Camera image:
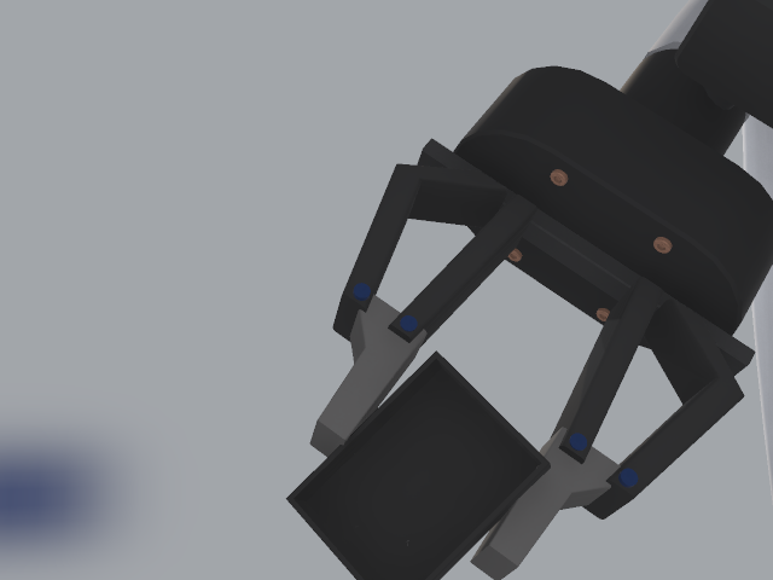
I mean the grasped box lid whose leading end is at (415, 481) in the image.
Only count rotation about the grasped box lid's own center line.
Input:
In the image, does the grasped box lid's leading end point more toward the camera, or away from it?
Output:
toward

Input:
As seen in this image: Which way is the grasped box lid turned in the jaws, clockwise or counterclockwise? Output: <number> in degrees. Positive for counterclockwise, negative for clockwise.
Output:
-11
